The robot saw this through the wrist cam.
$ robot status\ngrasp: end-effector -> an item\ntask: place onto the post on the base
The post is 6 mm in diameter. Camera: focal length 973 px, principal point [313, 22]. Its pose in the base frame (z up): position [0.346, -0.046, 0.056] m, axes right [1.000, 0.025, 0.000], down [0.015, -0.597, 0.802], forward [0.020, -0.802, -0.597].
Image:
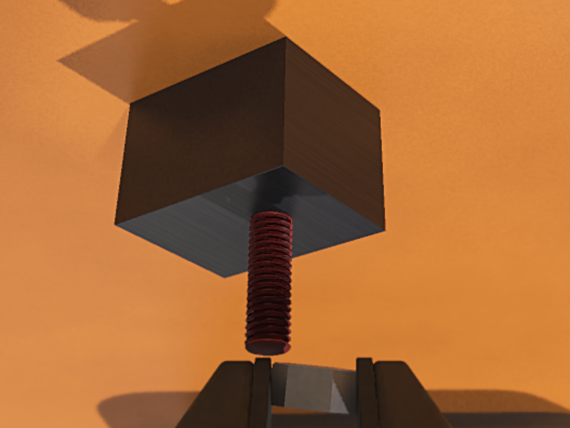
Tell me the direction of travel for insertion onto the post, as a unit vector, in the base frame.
[0.00, 0.00, -1.00]
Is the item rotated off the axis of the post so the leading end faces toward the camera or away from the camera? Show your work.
If it were straight, the item would be seen about 73° from end-on
It's seen about 89° from end-on
Its back end leans 89 - 73 = 16° away from the camera, so its leading end points toward the camera
Answer: toward
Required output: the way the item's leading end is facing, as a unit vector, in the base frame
[0.09, 0.27, -0.96]
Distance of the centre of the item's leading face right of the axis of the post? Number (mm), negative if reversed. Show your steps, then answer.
Leading end at [315, 366], post at [267, 349]
Gap along the axis ≈ 1.6 mm
Pushed straight on, it lands at [315, 353]
Its miss has a component of 48.0 px right
Scale that way ≈ 7.92 px/mm
Offset = 48.0 / 7.92 = 6.1 mm
Answer: 6.1
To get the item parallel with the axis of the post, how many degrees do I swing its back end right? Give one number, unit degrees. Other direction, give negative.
5
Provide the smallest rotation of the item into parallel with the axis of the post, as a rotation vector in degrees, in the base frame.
[-16, 5, 0]
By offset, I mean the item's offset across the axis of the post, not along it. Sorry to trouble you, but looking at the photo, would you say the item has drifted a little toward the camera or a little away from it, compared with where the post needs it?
away
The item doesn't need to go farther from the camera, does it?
No, it doesn't.
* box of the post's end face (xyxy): [244, 341, 290, 356]
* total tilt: 17°
